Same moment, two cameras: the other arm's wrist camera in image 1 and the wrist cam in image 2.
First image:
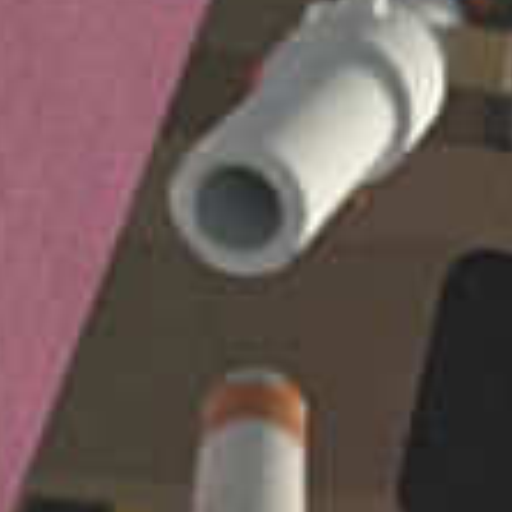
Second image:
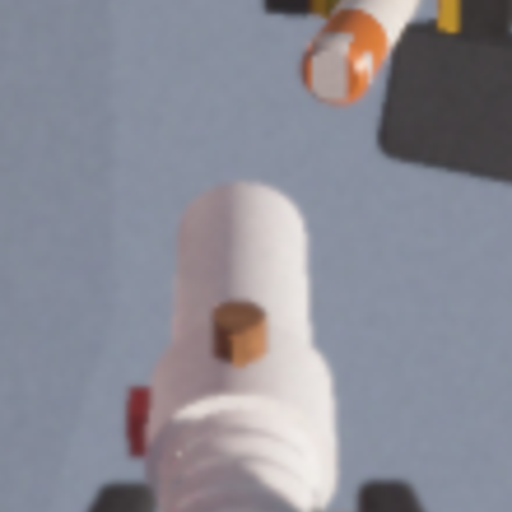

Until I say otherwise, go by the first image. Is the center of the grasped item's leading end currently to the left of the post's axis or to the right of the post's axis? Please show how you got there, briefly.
Leading end at (237, 208), post at (255, 408)
Gap along the axis ≈ 20.3 mm
Pushed straight on, it lands at (224, 324)
Its miss has a component of 37.7 px left
Scale that way ≈ 15.41 px/mm
Offset = 37.7 / 15.41 = 2.4 mm
Final answer: Left
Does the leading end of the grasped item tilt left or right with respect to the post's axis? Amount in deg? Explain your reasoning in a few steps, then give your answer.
Leading end at (237, 208)
50 mm back along its center line: (423, 14)
If it were straight, that would be at (259, 8)
The difference has a component of 162.8 px right
At about 10.82 px/mm, that's 162.8 / 10.82 = 15.0 mm
Its tail end leans asin(15.0 / 50) = 17° that way, so its leading end points left
Final answer: Left, 17 degrees
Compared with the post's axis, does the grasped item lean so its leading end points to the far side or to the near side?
Far side
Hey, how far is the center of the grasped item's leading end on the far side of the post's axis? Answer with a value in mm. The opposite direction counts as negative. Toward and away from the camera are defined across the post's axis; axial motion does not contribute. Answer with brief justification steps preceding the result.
Leading end at (237, 208), post at (255, 408)
Gap along the axis ≈ 20.3 mm
Pushed straight on, it lands at (224, 324)
Its miss has a component of 81.1 px to the near side
Scale that way ≈ 13.93 px/mm
Offset = 81.1 / 13.93 = 5.8 mm
Final answer: -5.8
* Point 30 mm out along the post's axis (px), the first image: (268, 233)
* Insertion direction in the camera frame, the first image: [-0.02, 0.36, -0.93]
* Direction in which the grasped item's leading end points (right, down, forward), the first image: [-0.32, 0.34, -0.89]
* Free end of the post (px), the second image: (332, 76)
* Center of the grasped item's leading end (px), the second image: (240, 235)
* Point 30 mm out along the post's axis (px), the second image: (230, 233)
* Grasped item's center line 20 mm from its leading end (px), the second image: (240, 372)
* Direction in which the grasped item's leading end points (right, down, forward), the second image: [-0.02, -0.60, 0.80]
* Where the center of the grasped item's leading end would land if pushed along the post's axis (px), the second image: (307, 131)
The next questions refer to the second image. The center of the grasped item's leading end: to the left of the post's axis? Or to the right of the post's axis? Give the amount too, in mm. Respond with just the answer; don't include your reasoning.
Left, 2.3 mm
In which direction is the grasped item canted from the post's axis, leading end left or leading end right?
Left
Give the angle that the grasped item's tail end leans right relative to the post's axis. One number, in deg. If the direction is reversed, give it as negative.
18
